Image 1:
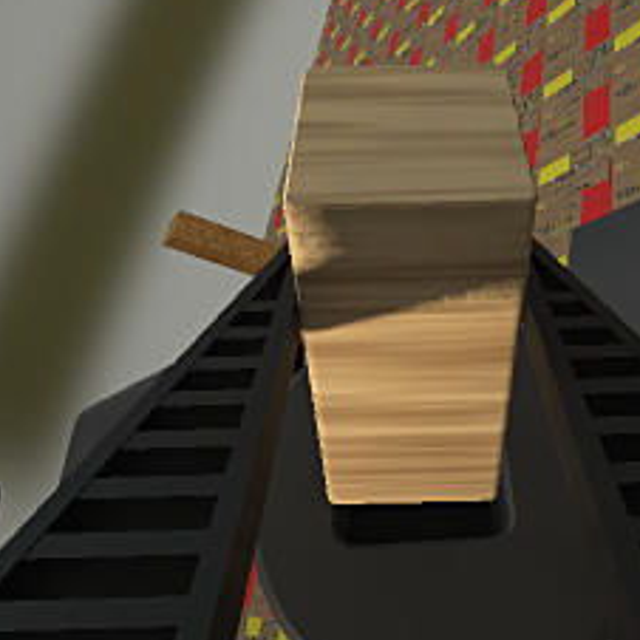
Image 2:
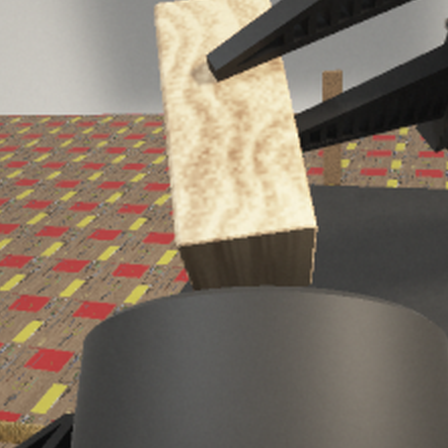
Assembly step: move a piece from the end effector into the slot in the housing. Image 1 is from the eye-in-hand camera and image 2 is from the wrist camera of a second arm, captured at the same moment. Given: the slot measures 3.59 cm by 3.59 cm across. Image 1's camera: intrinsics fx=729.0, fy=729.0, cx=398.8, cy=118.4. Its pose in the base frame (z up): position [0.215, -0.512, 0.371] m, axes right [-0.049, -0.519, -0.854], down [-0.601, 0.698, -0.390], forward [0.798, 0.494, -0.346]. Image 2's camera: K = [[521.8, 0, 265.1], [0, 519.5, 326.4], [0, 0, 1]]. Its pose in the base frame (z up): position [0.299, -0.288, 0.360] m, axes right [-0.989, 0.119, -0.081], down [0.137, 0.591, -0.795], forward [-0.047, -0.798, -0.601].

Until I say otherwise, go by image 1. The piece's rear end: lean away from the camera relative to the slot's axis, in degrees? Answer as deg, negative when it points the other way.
8
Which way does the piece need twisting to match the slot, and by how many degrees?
Counterclockwise, 2°
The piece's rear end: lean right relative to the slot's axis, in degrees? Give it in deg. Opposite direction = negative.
1
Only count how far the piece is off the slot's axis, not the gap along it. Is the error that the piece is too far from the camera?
No
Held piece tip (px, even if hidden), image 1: [410, 423]
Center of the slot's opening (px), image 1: [419, 449]
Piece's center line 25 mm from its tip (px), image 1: [410, 347]
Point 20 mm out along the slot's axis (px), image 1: [418, 411]
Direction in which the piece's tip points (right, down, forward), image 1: [0.02, 0.80, 0.60]
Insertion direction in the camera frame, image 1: [0.03, 0.71, 0.71]
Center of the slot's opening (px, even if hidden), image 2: [241, 348]
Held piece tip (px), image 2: [251, 268]
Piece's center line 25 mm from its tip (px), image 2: [238, 184]
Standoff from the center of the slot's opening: 20.2 mm
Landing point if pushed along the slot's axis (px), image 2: [250, 346]
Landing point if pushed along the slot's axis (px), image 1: [412, 460]
